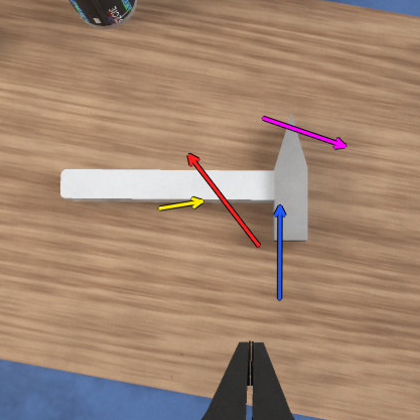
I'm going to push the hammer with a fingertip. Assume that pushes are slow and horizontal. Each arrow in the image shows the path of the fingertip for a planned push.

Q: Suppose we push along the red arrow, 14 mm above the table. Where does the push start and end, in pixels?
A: From [258, 245] to [189, 155]

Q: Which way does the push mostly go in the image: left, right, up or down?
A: up

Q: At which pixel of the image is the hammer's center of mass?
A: [277, 190]

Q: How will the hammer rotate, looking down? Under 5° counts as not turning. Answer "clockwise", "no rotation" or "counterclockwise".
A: clockwise
